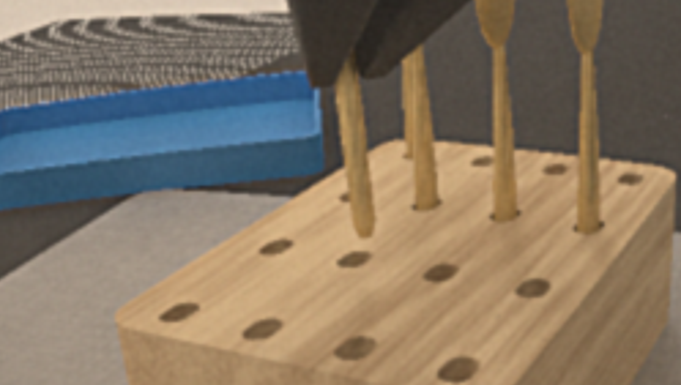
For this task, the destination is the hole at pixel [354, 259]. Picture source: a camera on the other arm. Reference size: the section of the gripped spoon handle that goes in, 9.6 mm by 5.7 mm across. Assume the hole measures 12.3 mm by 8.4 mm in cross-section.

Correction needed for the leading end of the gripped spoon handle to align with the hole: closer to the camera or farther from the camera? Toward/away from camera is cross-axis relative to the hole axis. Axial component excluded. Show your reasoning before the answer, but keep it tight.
Lower end at (366, 236), hole at (354, 259)
Gap along the axis ≈ 11.2 mm
Pushed straight in, it lands at (369, 275)
Its miss has a component of 17.1 px closer to the camera
Scale that way ≈ 1.45 px/mm
Offset = 17.1 / 1.45 = 11.8 mm
Final answer: Farther

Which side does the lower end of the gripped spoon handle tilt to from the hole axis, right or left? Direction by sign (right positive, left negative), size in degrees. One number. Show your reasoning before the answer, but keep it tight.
Lower end at (366, 236)
30 mm back along its center line: (352, 125)
If it were straight, that would be at (356, 128)
The difference has a component of 4.1 px left
At about 3.87 px/mm, that's 4.1 / 3.87 = 1.1 mm
Its back end leans asin(1.1 / 30) = 2° that way, so its lower end points right
Final answer: +2

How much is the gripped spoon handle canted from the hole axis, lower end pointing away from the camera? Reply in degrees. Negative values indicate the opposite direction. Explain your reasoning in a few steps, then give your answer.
If it were straight, the gripped spoon handle would be seen about 68° from end-on
It's seen about 81° from end-on
Its back end leans 81 - 68 = 13° farther from the camera, so its lower end points closer to the camera
Final answer: -13

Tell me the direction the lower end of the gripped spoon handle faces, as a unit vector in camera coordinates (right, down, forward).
[0.14, 0.95, 0.27]
